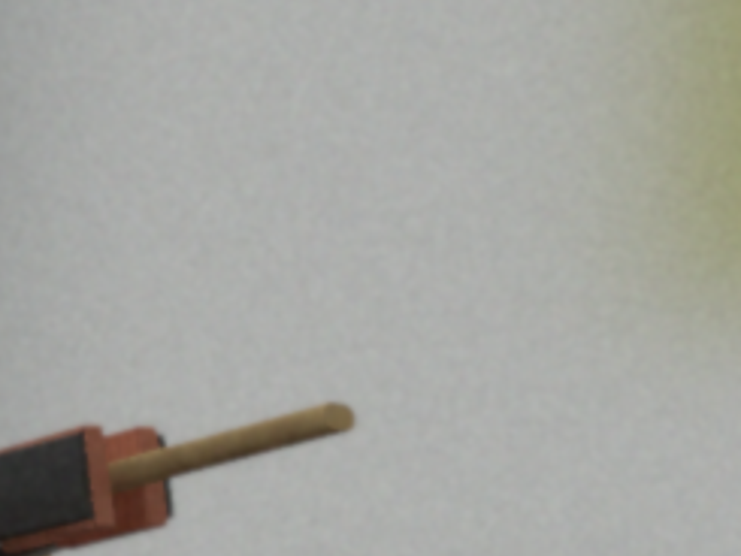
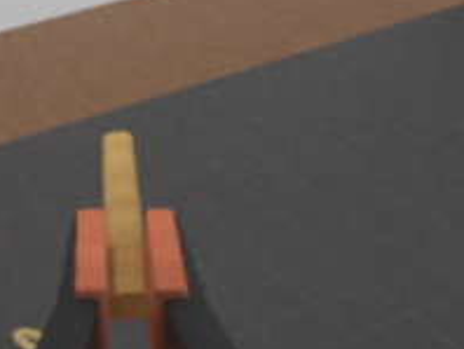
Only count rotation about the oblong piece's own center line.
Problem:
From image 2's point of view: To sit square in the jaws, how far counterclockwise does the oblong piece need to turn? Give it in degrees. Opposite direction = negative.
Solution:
-6.9
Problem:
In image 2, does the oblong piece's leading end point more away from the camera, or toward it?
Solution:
Away
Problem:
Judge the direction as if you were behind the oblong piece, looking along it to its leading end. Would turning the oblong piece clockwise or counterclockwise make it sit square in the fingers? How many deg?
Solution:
6.9 degrees clockwise
